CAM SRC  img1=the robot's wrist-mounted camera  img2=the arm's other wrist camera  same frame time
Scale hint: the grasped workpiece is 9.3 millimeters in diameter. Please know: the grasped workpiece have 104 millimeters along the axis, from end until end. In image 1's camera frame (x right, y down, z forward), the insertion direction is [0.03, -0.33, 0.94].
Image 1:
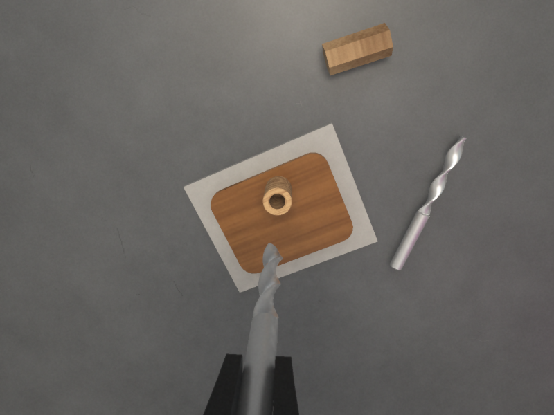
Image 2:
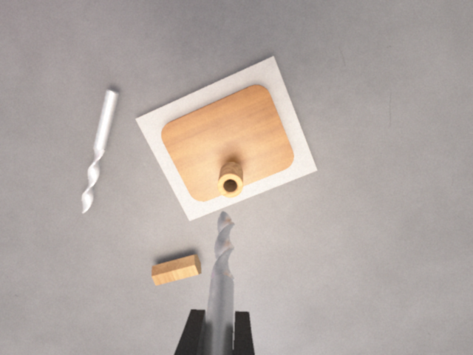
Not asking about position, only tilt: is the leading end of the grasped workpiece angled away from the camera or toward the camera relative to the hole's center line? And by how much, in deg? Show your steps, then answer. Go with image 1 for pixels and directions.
Leading end at (273, 250)
50 mm back along its center line: (266, 310)
If it were straight, that would be at (268, 310)
The difference has a component of 0.0 px away from the camera
At about 2.35 px/mm, that's 0.0 / 2.35 = 0.0 mm
Its rear end leans asin(0.0 / 50) = 0° that way
Final answer: 0°
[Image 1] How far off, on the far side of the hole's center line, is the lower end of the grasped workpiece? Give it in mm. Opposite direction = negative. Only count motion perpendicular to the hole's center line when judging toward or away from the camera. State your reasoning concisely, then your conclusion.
Image 1: leading end at (273, 250), hole at (277, 202)
Image 2: leading end at (226, 218), hole at (230, 186)
Let g be the gap along the axis, d the offset away from image 1's camera, and s the offset to the right in image 1
s ≈ 0.5 mm
In image 1 it looks 23.7 mm out along the axis: 0.32 g + 0.95 d = 23.7
In image 2 it looks 17.3 mm out along the axis: 0.36 g - 0.93 d = 17.3
Solving: g = 60.2 mm, d = 4.7 mm
Final answer: 4.7
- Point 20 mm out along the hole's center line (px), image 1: (276, 213)
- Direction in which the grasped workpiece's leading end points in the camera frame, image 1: [0.04, -0.33, 0.94]
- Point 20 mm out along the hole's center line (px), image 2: (229, 197)
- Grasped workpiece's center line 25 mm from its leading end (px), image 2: (224, 241)
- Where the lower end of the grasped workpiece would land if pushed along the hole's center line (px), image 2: (230, 180)
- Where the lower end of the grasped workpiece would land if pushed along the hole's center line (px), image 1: (277, 209)
